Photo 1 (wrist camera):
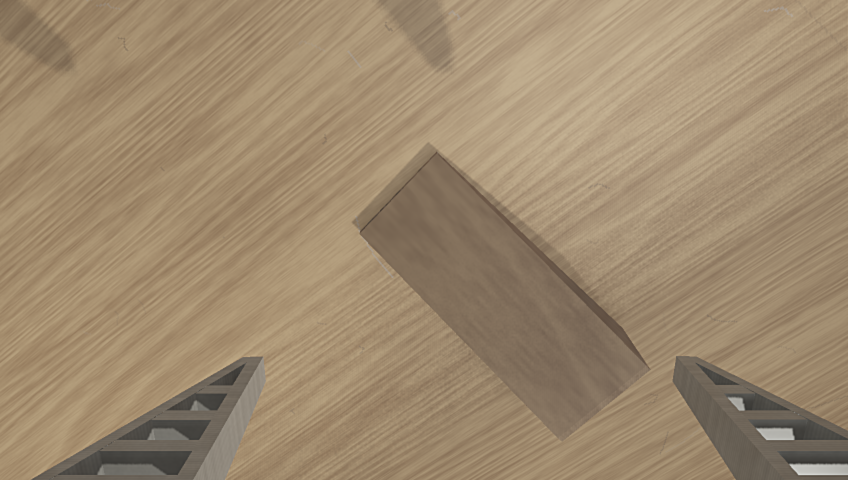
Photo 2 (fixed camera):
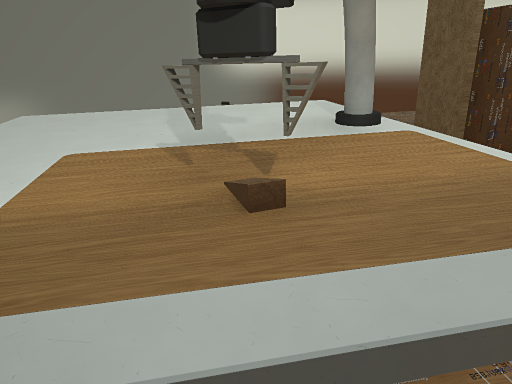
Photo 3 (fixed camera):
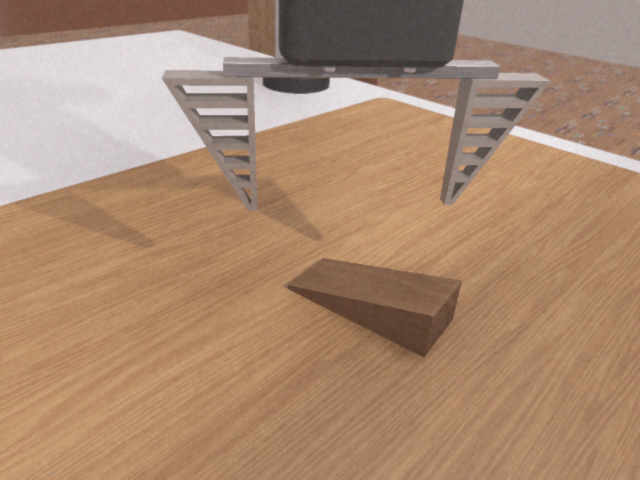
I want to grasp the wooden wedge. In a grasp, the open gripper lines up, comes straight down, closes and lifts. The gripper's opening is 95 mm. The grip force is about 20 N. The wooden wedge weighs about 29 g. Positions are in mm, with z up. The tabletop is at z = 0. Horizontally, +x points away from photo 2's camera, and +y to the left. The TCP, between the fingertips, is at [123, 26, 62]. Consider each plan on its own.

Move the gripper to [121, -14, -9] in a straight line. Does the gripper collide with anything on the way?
Yes

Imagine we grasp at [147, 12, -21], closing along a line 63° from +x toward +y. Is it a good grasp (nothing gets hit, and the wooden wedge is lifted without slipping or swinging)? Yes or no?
No

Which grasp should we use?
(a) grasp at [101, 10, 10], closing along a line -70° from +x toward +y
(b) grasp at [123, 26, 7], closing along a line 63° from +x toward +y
(a)

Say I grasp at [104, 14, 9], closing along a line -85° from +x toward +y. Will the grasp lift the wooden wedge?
Yes

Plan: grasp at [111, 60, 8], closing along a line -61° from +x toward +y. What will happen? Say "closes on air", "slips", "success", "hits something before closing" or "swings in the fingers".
hits something before closing

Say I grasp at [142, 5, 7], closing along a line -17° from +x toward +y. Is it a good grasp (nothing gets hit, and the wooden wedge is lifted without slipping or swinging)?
No.

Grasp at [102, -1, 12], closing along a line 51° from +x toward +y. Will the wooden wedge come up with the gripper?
No.

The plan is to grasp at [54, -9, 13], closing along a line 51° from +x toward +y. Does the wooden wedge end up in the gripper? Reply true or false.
false

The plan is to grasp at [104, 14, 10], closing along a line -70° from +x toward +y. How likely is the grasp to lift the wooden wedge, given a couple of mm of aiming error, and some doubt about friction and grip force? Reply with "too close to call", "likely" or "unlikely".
likely

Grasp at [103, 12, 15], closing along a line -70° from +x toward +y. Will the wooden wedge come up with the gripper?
Yes.
